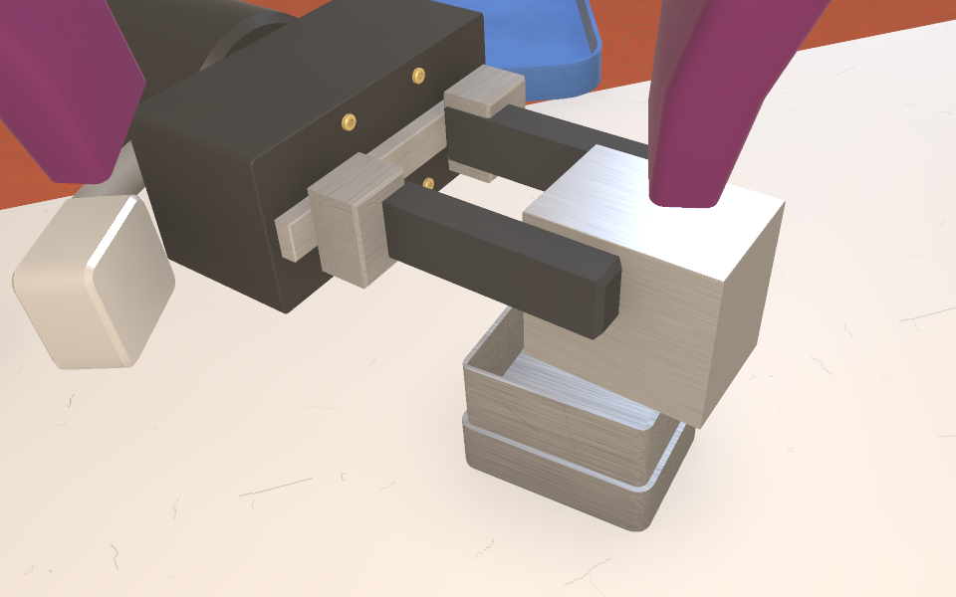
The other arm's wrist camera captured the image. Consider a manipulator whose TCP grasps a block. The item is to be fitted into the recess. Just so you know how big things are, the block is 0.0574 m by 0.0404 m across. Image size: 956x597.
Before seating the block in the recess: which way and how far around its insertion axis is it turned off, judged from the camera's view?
clockwise 4.9°
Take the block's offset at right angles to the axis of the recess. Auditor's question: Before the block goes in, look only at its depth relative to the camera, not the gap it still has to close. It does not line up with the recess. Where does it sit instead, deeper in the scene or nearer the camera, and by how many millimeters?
Nearer the camera, 12 mm
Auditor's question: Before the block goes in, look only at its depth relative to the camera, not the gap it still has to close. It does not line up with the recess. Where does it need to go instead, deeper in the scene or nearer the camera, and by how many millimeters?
Deeper in the scene, 12 mm
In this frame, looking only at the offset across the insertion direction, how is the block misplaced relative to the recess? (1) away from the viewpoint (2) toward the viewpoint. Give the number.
2
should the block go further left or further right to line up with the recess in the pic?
further left
